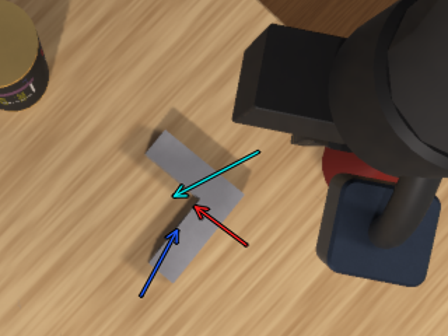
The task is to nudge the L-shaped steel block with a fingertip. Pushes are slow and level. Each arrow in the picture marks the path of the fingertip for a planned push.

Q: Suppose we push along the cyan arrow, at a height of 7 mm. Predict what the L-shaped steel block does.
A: It slides, and turns counterclockwise by about 20° (seen from above).
